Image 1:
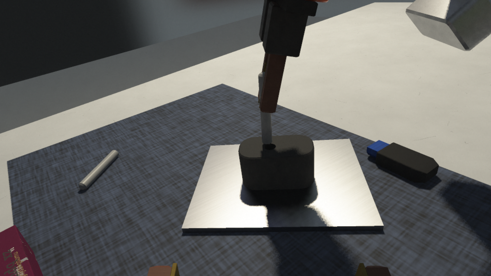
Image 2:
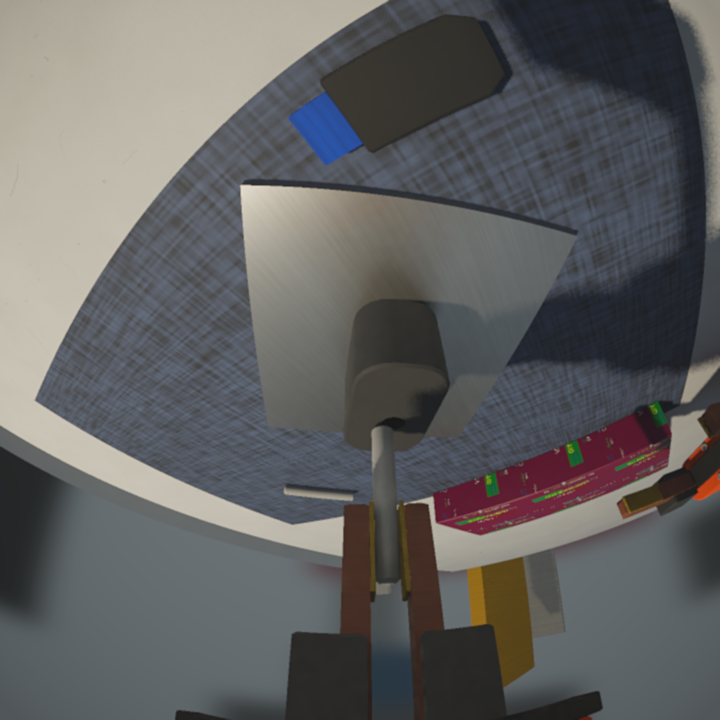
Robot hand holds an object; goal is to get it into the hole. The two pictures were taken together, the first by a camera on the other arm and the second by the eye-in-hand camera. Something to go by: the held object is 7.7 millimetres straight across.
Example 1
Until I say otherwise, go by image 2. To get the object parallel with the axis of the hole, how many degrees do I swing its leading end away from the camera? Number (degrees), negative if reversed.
-2.1
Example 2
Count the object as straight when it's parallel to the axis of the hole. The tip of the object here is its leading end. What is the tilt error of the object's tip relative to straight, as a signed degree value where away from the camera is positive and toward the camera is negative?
+2.1°
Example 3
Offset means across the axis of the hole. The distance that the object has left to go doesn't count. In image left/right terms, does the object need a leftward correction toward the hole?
No
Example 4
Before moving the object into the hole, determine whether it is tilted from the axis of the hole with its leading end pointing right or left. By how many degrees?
left, 0.2°
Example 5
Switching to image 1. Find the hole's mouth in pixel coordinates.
(270, 146)
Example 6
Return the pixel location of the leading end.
(267, 142)
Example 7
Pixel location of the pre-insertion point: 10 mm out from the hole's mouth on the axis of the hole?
(268, 135)
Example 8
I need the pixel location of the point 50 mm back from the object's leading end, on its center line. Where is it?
(264, 79)
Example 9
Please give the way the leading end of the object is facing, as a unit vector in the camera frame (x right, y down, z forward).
[0.08, 0.86, 0.50]
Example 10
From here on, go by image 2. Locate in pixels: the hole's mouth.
(393, 423)
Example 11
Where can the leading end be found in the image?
(382, 428)
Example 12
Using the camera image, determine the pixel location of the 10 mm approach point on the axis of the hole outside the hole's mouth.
(394, 448)
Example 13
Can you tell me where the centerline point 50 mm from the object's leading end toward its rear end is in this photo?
(387, 568)
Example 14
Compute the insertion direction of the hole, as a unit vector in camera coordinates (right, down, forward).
[0.00, -0.76, 0.65]
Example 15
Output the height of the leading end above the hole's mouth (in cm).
0.1 cm
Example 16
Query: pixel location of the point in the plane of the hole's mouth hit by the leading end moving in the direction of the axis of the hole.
(382, 425)
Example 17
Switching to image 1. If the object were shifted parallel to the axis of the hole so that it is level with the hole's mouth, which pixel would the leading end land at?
(267, 144)
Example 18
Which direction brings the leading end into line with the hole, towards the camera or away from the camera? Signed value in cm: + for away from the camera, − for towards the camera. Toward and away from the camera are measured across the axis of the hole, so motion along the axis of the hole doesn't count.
-0.4
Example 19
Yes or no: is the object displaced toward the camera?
No
